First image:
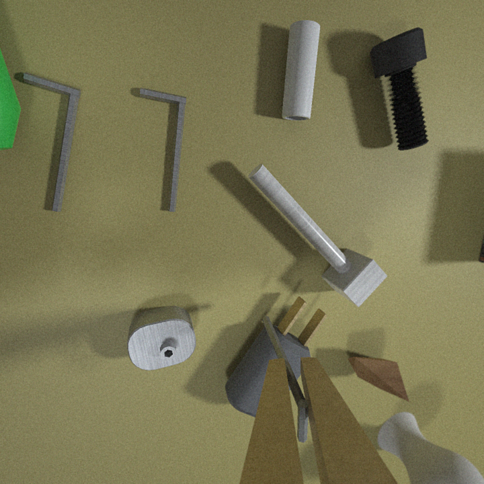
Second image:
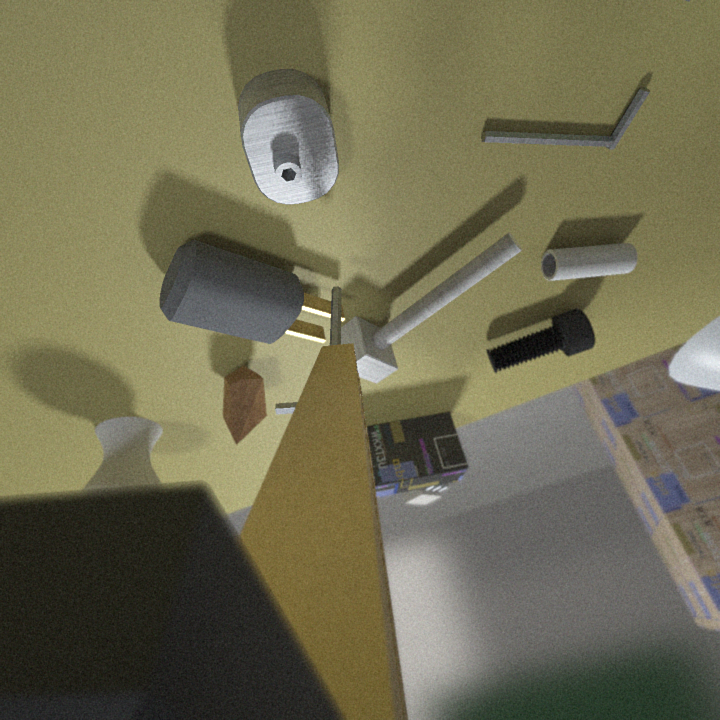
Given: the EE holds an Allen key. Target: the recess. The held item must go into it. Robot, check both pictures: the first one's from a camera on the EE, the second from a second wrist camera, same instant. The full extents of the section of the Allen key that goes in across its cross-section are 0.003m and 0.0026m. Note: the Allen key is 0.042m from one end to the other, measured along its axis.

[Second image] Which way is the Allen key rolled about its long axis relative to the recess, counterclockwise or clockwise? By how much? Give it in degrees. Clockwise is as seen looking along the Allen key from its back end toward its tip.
0°
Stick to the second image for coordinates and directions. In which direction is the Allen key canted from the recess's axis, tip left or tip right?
Right
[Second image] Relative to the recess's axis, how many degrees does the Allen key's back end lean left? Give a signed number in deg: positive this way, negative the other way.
10
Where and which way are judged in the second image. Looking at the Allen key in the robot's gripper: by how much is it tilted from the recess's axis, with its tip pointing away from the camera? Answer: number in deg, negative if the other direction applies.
5
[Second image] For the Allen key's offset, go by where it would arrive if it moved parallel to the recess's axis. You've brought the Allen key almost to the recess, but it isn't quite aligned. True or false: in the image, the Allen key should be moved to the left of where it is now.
True
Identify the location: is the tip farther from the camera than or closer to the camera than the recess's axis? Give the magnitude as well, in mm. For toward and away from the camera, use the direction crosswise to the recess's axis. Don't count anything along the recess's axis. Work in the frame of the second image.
Farther, 39.5 mm
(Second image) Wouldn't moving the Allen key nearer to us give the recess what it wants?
Yes
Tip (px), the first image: (265, 318)
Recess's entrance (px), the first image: (168, 353)
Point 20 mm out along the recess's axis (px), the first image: (171, 389)
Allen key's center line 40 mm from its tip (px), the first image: (302, 406)
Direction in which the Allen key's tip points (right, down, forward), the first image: [-0.20, -0.41, 0.89]
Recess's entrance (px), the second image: (288, 174)
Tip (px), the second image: (336, 289)
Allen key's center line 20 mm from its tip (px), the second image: (335, 340)
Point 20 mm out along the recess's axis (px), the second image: (299, 234)
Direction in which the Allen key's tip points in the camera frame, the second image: [-0.01, -0.79, 0.61]
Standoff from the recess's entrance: 0.4 mm
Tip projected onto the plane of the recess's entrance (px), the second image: (336, 288)
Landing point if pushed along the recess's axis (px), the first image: (265, 318)
